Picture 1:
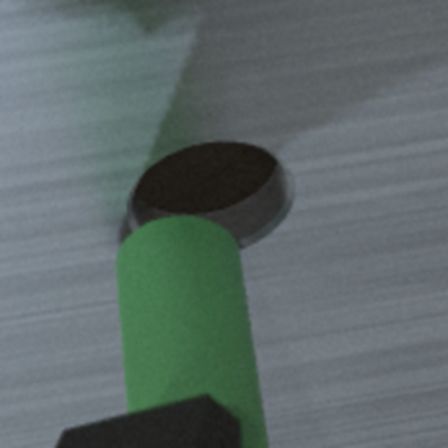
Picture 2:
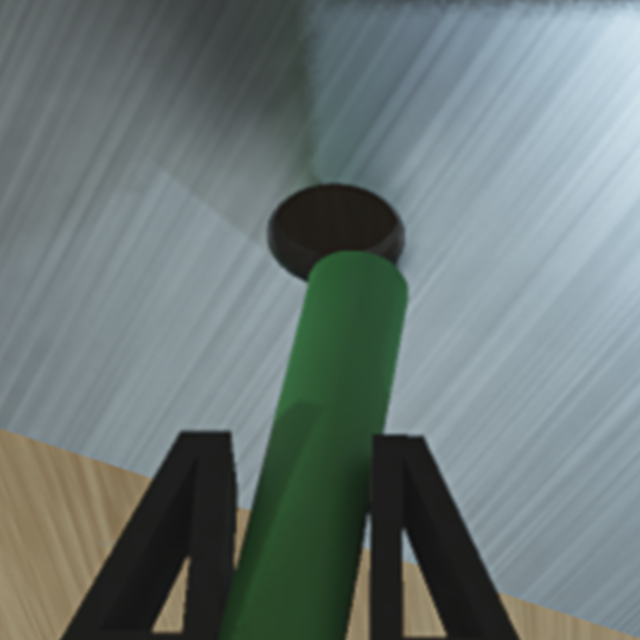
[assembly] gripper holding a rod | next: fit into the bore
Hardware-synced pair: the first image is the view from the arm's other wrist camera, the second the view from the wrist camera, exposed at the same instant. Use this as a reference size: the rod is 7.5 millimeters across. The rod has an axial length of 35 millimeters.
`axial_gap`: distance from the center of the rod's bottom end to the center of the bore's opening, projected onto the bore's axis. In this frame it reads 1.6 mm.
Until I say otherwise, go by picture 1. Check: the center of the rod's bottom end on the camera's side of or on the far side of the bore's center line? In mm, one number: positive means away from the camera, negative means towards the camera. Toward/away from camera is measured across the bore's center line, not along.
3.0

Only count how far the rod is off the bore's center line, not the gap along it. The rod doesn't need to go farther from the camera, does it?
No, it doesn't.

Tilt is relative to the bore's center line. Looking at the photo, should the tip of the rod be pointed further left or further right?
It should be pointed further left.

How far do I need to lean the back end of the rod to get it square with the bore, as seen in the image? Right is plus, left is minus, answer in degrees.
3°

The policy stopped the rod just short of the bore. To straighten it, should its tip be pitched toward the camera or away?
Its tip should be pitched toward the camera.
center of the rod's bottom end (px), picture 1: [178, 262]
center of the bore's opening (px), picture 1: [211, 201]
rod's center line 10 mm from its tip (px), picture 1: [192, 384]
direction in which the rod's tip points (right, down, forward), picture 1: [-0.12, -0.68, 0.72]
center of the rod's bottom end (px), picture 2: [358, 289]
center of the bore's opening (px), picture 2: [336, 237]
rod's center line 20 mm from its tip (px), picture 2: [313, 498]
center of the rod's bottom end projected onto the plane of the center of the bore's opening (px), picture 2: [359, 274]
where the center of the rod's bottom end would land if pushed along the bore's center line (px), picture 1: [174, 242]
